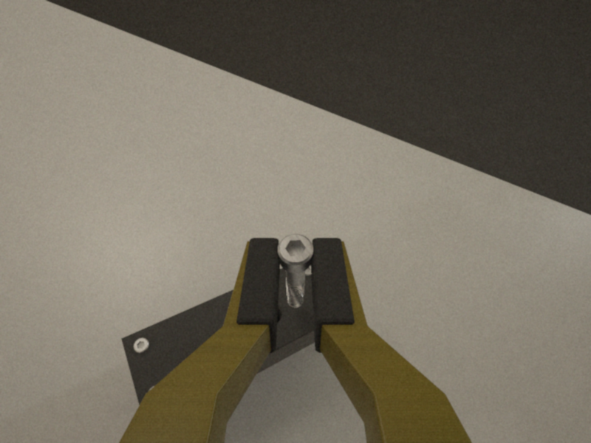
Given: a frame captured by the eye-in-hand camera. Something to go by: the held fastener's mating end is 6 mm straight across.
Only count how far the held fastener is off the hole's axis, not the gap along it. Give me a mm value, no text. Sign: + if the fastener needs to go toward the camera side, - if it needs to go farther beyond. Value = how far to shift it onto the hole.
5.6
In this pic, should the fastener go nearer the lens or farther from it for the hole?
Nearer
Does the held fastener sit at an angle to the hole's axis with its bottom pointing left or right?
right
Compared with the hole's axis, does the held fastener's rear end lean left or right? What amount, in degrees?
left, 7°
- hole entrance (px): [272, 314]
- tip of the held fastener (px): [295, 299]
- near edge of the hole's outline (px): [269, 322]
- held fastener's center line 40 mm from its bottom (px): [295, 248]
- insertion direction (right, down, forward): [-0.13, 0.52, 0.84]
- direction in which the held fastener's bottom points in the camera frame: [0.00, 0.54, 0.84]
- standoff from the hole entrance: 7.1 mm
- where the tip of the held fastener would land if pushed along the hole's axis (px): [293, 305]
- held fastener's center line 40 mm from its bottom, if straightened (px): [315, 250]
